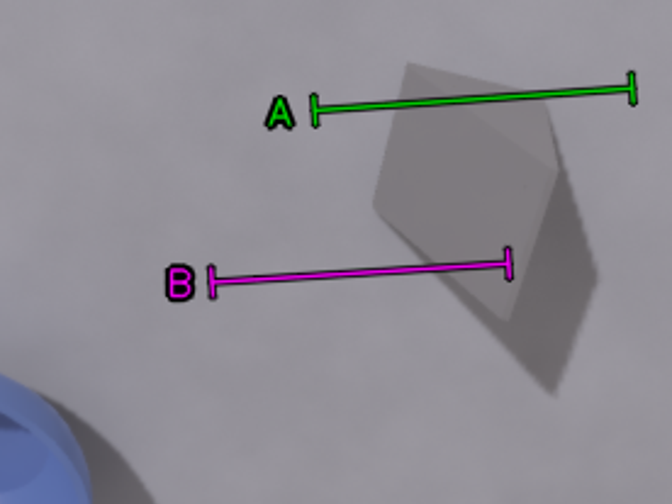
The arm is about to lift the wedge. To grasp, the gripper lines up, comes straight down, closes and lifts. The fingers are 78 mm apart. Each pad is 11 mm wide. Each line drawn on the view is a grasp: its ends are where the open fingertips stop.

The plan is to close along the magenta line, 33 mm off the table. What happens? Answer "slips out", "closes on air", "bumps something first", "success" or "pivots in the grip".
bumps something first
